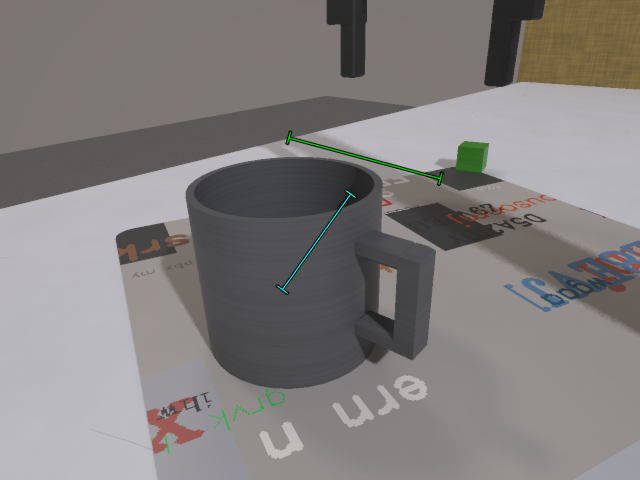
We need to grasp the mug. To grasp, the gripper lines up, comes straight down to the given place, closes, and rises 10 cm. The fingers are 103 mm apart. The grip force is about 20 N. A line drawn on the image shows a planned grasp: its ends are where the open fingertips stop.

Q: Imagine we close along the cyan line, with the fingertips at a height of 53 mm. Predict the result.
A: It's held firmly, and lifts cleanly.
